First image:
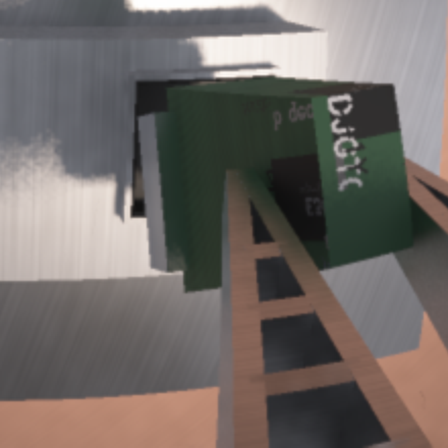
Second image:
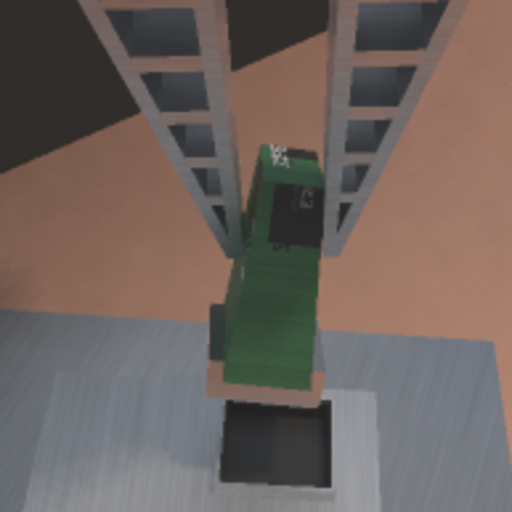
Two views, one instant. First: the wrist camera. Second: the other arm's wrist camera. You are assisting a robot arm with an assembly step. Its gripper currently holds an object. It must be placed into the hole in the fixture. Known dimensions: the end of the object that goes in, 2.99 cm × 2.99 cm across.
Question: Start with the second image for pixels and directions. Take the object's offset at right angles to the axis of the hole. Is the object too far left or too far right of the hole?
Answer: left
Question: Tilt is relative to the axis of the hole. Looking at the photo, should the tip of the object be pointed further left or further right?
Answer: It should be pointed further right.
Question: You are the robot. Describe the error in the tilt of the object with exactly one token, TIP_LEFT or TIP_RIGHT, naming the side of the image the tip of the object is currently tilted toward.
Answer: TIP_LEFT
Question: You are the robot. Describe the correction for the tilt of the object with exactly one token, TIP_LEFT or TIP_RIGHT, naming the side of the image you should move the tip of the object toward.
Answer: TIP_RIGHT
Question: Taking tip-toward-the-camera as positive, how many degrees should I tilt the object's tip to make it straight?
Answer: -17 degrees
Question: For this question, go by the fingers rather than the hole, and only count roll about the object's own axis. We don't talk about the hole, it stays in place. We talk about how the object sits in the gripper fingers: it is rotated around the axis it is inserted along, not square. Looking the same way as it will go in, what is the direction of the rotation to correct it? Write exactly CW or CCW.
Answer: CW
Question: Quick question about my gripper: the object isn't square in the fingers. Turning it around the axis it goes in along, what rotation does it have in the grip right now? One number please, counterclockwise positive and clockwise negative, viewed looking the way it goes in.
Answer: 3°
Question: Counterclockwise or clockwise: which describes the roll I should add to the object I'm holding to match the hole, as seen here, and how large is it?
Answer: Clockwise, 3°.
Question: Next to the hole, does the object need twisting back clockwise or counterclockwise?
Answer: clockwise
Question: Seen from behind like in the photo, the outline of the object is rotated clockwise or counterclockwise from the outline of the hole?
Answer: counterclockwise
